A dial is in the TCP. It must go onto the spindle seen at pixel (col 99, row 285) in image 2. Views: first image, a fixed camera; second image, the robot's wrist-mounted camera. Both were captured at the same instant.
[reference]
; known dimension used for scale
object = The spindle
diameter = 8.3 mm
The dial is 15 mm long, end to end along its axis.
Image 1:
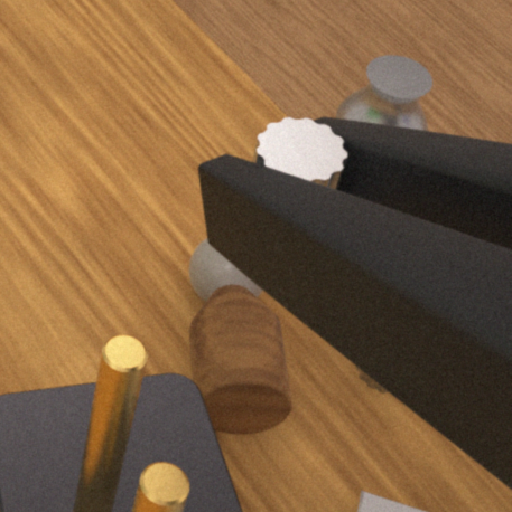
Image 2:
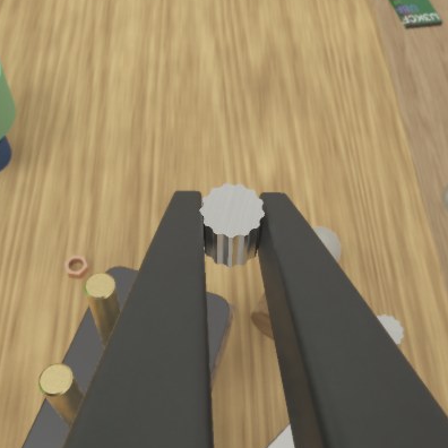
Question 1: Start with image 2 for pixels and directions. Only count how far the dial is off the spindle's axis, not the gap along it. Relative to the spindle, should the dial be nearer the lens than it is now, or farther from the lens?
Nearer
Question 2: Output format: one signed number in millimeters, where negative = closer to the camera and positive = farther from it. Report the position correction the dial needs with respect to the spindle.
-1.6
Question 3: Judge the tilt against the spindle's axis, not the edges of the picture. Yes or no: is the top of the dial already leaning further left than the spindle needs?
yes
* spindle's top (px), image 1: (125, 351)
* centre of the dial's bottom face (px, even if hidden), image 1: (287, 206)
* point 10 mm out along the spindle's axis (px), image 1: (132, 318)
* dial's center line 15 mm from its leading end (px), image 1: (301, 150)
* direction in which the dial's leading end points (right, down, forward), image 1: [0.02, 0.66, 0.75]
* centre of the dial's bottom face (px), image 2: (231, 240)
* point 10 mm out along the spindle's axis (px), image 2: (95, 268)
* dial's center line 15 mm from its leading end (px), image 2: (232, 210)
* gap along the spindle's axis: 17.8 mm
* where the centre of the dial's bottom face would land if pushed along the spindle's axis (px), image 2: (226, 271)
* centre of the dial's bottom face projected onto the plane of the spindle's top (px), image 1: (267, 267)
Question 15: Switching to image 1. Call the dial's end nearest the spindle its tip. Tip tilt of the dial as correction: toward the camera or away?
As correction, the tip should be tilted 2.4° toward the camera.
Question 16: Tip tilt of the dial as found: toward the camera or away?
As found, the tip is tilted 2.4° away from the camera.
